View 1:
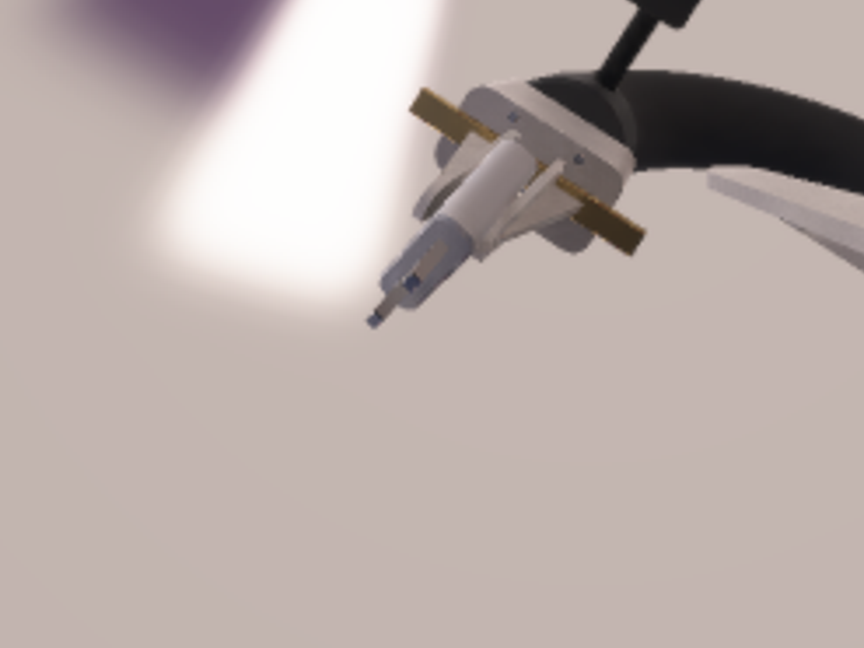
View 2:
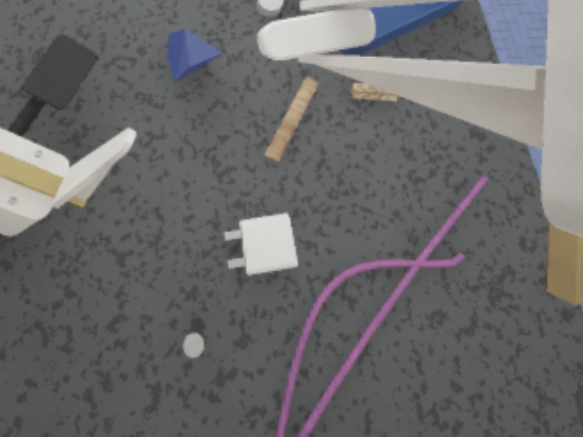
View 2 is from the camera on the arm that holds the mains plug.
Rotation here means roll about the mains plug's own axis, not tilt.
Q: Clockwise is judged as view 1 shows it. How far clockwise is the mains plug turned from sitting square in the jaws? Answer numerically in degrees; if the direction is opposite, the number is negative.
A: 12

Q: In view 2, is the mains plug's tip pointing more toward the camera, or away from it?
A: Away
